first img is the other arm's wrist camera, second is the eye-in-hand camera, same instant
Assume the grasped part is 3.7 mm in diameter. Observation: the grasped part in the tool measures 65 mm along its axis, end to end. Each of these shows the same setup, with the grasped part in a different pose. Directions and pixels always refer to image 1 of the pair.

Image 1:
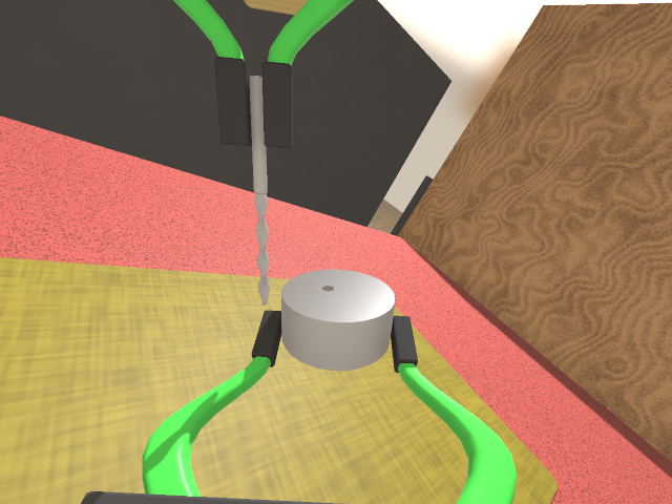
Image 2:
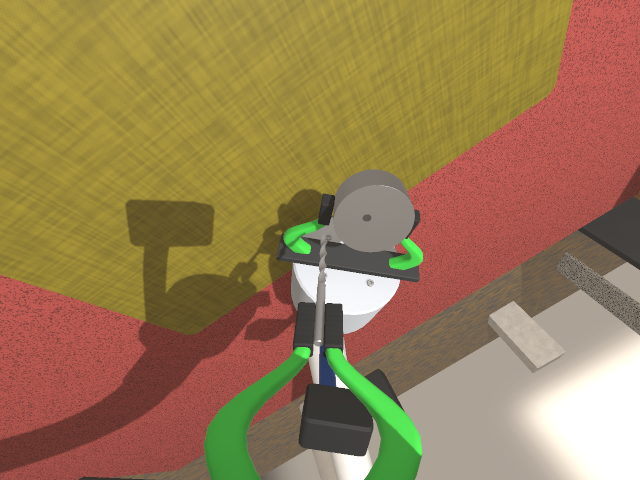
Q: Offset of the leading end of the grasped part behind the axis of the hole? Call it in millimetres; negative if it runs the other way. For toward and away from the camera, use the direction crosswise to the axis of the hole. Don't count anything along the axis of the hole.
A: -11.7
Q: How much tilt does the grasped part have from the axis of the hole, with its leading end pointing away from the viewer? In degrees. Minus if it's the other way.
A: 0
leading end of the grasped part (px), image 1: (264, 302)
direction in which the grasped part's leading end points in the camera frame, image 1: [-0.06, 0.94, 0.34]

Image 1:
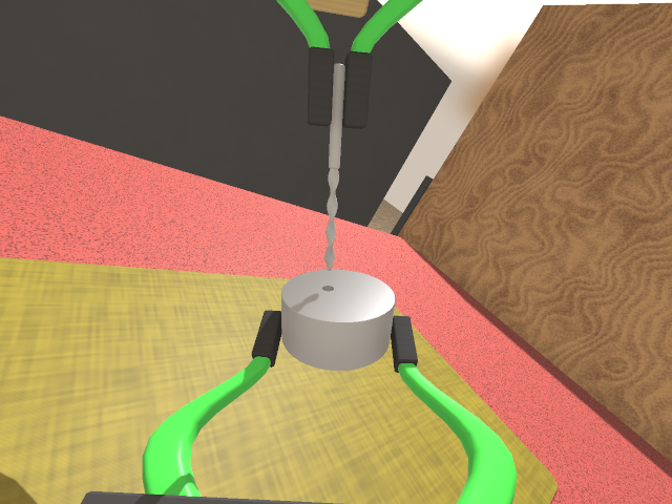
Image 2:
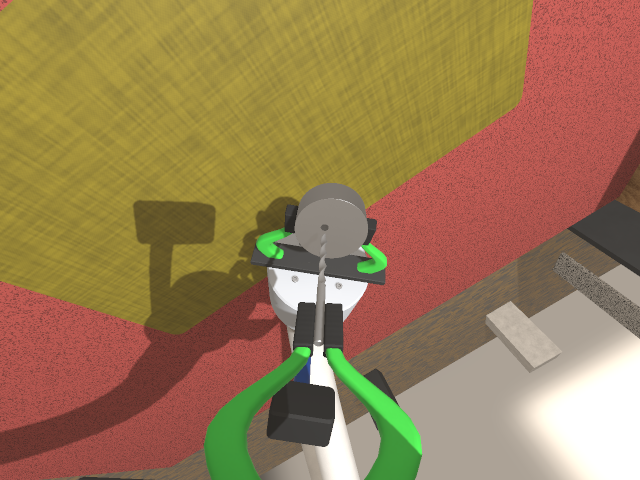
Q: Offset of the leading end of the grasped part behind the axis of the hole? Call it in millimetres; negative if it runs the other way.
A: 0.0
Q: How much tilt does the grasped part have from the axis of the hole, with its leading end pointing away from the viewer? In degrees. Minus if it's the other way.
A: 0
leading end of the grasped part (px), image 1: (329, 268)
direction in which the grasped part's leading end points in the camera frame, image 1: [-0.06, 0.94, 0.34]
